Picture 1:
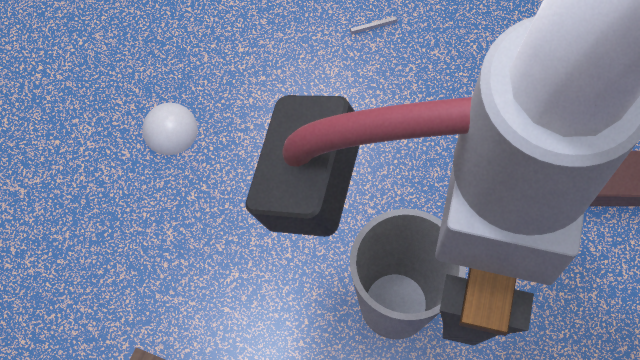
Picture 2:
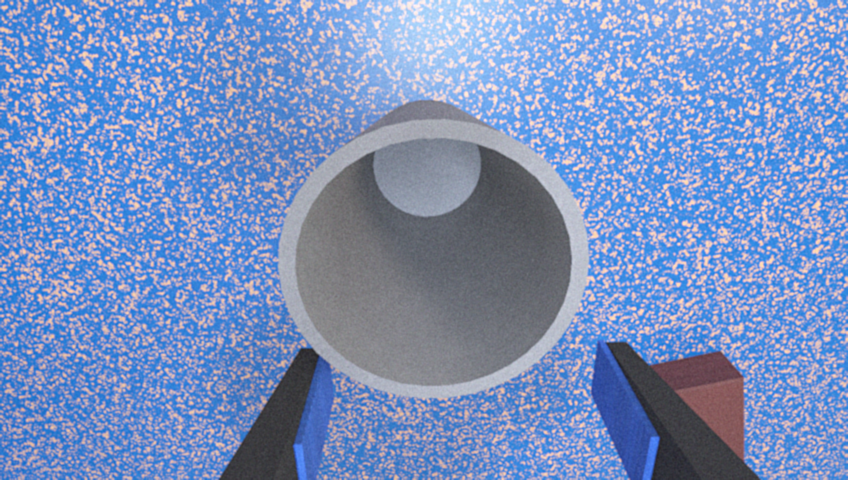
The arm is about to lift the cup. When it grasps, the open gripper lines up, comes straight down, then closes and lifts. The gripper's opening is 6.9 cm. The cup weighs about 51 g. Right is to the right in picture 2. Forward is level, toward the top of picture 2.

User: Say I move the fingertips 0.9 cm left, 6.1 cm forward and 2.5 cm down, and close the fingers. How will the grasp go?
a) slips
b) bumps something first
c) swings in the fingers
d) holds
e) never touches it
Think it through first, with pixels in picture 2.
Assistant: Open fingertips: [296, 122] and [561, 117]
Their height above the table: 4.8 cm
Way in: clear.
The fingers overlap it by 4.0 cm from their tips.
Width at the pads: 5.5 cm
Once gripped, the pads press on it about 20° from head-on.
Weight: about 51 g
Center of mass: [429, 202], 2.4 cm horizontally from the middle of where it's gripped
The pads can hold that.
Answer: d

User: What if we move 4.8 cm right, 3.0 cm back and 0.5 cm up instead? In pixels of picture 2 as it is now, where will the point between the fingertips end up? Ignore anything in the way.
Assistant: [634, 468]

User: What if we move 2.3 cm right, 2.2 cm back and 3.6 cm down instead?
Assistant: [520, 355]

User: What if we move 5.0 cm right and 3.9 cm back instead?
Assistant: [627, 477]

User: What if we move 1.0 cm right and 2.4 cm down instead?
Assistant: [488, 319]

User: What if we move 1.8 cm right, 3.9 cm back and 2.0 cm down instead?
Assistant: [508, 426]

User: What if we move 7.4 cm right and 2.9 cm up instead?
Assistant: [819, 451]

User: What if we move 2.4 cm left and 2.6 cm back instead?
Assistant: [374, 445]

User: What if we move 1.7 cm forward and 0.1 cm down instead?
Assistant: [464, 312]
